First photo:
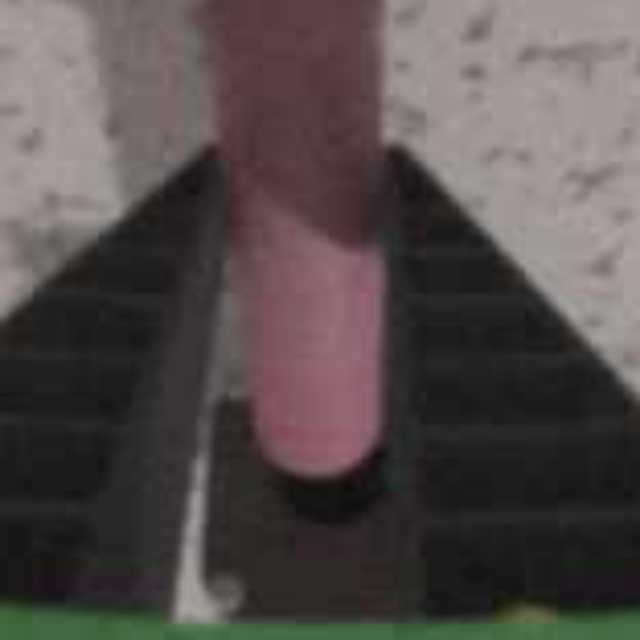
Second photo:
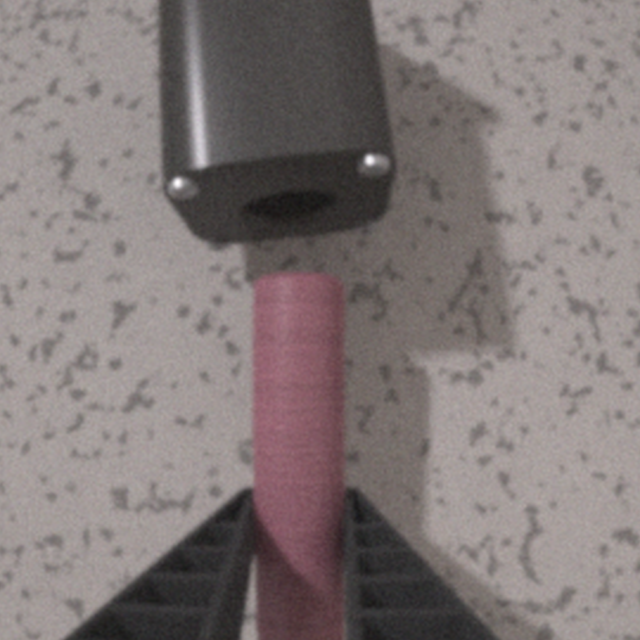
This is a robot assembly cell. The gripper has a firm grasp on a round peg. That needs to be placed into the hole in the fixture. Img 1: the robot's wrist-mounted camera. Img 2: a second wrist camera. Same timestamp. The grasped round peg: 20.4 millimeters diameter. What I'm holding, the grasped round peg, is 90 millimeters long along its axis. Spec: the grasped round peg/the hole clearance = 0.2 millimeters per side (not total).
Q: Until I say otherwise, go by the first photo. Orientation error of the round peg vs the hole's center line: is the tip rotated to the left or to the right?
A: left
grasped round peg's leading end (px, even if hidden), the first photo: (317, 425)
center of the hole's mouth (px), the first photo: (331, 469)
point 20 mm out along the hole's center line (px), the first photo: (315, 415)
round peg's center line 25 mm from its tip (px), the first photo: (311, 338)
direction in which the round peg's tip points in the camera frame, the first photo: [0.00, 0.76, 0.65]
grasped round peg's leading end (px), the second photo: (298, 279)
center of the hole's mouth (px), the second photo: (291, 209)
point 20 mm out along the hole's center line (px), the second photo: (299, 293)
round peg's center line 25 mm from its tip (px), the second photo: (298, 390)
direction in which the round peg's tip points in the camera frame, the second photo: [0.00, -1.00, -0.06]
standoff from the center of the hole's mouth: 17 mm
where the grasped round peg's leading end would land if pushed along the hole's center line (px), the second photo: (291, 209)
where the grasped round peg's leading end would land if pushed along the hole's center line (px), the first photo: (330, 469)
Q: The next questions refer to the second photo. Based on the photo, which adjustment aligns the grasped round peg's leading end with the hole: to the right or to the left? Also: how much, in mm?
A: 0 mm
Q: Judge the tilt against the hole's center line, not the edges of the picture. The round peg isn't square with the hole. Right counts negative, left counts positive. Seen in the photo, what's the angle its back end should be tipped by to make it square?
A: -6°
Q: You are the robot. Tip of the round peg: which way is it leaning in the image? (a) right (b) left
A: a
